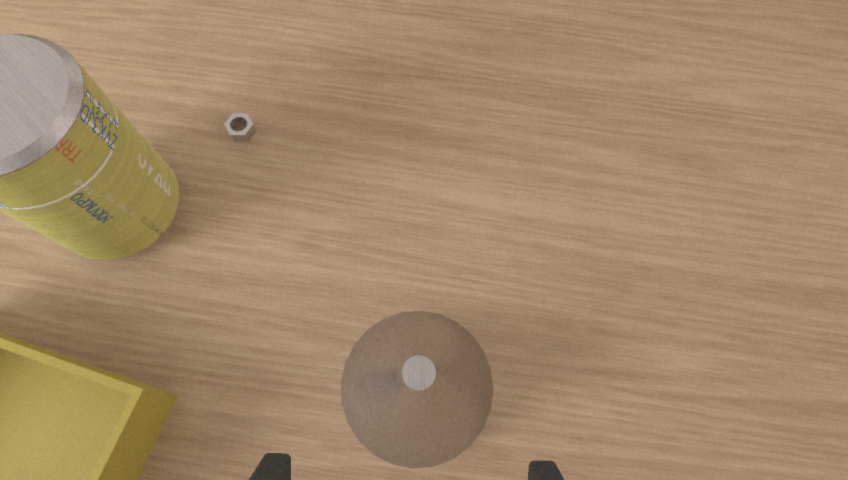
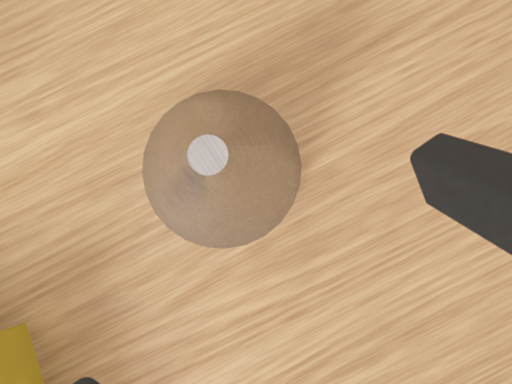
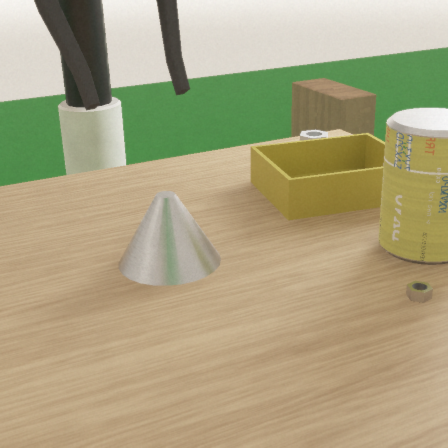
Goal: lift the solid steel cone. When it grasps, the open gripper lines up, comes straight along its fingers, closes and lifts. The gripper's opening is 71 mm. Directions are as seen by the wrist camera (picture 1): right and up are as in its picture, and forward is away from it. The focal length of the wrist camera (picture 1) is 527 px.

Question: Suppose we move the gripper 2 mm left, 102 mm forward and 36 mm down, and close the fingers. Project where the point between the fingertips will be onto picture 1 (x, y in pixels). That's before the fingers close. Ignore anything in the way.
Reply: [410, 457]

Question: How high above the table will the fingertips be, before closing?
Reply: 18 mm

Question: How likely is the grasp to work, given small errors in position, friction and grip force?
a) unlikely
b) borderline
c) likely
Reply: a

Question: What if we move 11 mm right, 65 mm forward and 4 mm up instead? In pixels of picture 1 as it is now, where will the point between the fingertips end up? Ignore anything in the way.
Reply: [439, 398]

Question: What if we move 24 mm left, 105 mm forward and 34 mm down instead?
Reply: [367, 452]
